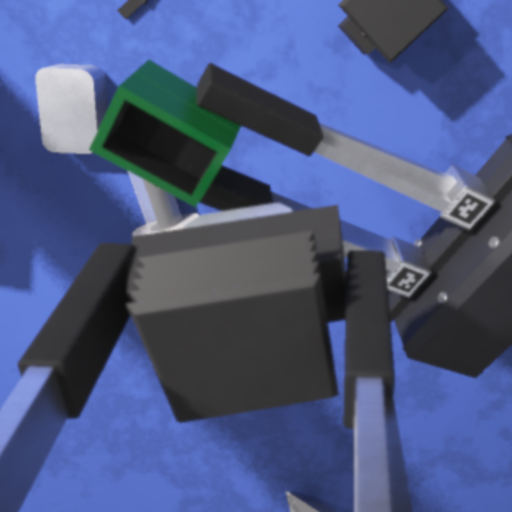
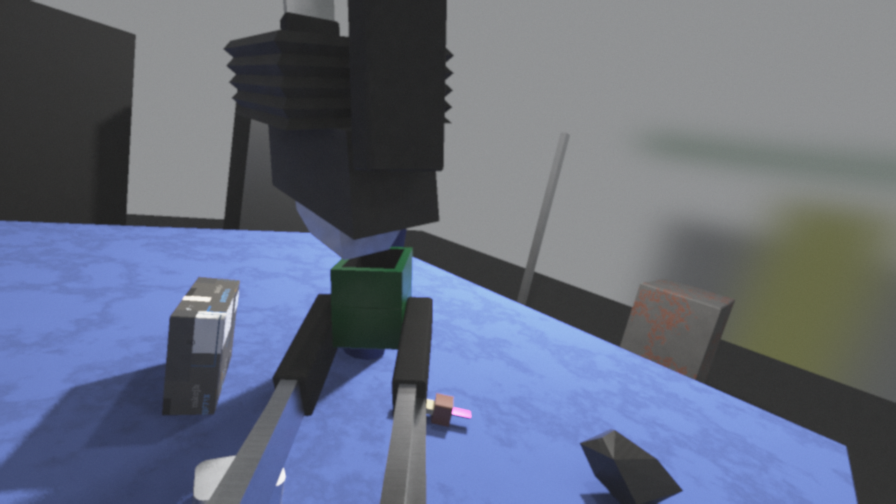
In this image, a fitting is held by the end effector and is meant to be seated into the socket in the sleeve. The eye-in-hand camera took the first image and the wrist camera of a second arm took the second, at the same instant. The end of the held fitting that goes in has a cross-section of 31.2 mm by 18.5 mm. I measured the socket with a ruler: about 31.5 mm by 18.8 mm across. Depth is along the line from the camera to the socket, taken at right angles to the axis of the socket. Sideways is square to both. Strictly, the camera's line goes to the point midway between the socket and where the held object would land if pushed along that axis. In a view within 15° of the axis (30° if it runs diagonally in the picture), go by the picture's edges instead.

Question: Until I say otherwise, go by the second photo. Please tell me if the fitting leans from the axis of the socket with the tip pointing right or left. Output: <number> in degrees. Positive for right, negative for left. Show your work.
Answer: Tip at (348, 241)
50 mm back along its center line: (335, 54)
If it were straight, that would be at (344, 59)
The difference has a component of 7.1 px left
At about 4.01 px/mm, that's 7.1 / 4.01 = 1.8 mm
Its tail end leans asin(1.8 / 50) = 2° that way, so its tip points right
=> 2
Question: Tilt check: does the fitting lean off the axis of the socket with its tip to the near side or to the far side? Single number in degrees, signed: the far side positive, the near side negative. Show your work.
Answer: If it were straight, the fitting would be seen about 78° from end-on
It's seen about 69° from end-on
Its tail end leans 78 - 69 = 9° to the near side, so its tip points to the far side
=> 9
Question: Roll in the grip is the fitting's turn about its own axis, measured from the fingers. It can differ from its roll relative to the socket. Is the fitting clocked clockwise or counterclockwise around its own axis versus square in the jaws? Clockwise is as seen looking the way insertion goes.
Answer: counterclockwise
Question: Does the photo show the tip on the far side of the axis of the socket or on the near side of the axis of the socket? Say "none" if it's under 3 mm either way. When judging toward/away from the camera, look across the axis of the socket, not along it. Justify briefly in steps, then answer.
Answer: The second photo: tip at (348, 241), socket at (376, 257)
The first photo: tip at (244, 227), socket at (159, 149)
Let g be the gap along the axis, d the offset away from the second photo's camera, and s the offset to the right in the second photo
s ≈ -9.0 mm
In the second photo it looks 4.8 mm out along the axis: 0.97 g + 0.25 d + 0.01 s = 4.8
In the first photo it looks 33.8 mm across the axis (right is positive): -0.95 d - 0.31 s = 33.8
Solving: g = 13.5 mm, d = -32.6 mm
=> near side
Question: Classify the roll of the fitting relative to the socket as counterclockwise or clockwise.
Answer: counterclockwise
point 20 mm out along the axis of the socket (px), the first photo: (139, 178)
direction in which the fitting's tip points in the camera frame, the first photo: [-0.11, -0.55, 0.83]
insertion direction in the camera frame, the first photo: [0.03, -0.48, 0.88]
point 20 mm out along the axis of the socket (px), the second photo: (375, 205)
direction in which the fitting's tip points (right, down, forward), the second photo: [-0.03, 0.92, 0.40]
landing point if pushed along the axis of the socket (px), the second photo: (349, 283)
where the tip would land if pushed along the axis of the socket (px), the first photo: (250, 205)
